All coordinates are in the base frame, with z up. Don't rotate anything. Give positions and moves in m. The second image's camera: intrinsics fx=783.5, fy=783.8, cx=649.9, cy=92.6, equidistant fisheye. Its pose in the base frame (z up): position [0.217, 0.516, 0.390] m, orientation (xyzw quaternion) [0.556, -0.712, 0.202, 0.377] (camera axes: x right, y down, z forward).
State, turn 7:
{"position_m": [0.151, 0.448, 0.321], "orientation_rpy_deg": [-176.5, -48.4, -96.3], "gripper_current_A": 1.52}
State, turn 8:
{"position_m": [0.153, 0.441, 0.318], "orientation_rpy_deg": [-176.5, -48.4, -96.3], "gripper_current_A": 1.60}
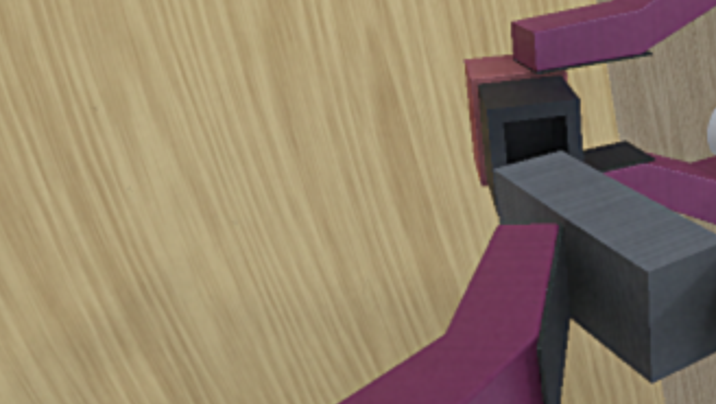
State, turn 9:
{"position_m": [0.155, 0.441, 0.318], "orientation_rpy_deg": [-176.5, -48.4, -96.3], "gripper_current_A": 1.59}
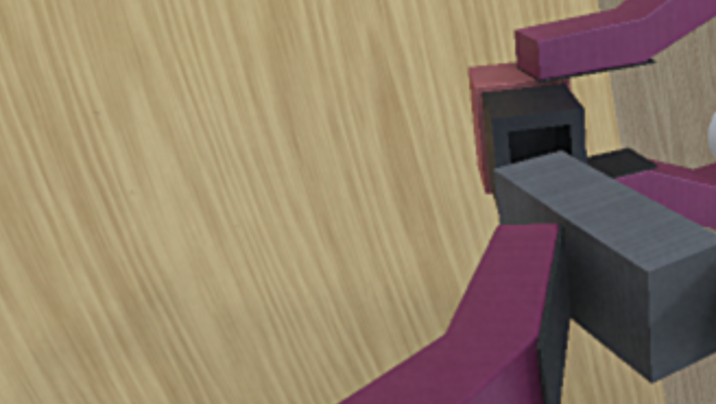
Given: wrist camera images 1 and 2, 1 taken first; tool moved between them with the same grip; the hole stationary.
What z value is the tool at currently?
0.318
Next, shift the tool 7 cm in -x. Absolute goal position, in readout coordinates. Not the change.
[0.085, 0.441, 0.318]
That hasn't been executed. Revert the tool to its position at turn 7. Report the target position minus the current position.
[-0.004, 0.007, 0.003]
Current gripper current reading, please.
1.59 A
